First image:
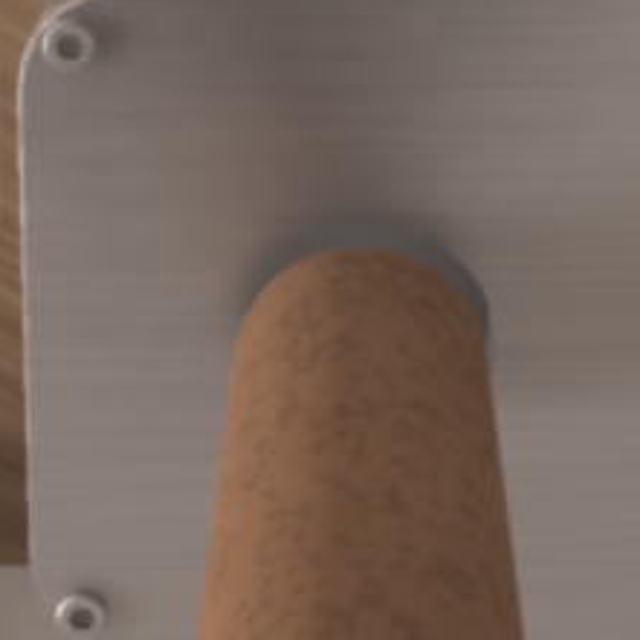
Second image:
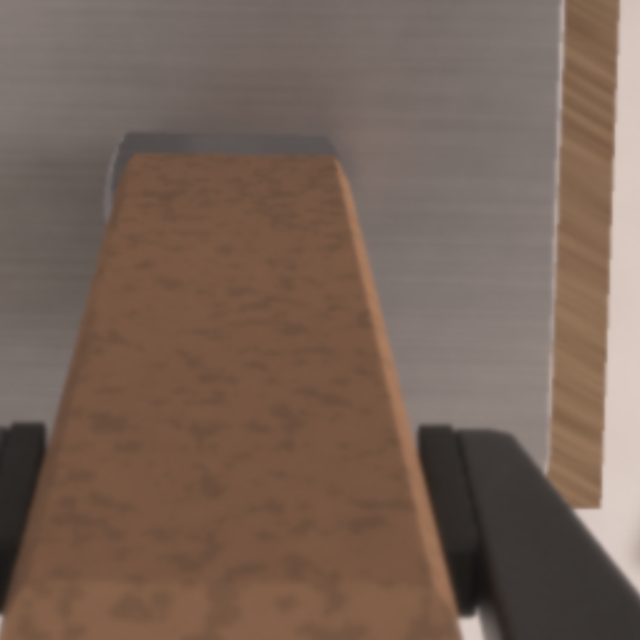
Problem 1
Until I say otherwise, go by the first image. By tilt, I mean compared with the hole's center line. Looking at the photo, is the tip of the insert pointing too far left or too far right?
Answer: It's pointing too far right.

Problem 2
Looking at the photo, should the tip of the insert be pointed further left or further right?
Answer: It should be pointed further left.

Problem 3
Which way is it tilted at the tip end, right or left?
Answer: right

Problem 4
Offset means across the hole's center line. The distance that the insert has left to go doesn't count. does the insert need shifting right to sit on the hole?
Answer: yes

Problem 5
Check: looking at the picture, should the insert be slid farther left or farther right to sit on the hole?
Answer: Farther right
